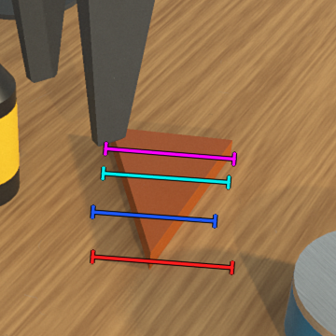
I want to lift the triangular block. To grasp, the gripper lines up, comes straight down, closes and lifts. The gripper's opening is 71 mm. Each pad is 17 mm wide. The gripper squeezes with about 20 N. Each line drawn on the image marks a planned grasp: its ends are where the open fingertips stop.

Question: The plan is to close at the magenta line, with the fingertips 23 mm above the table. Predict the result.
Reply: The fingers miss it, and close on air.
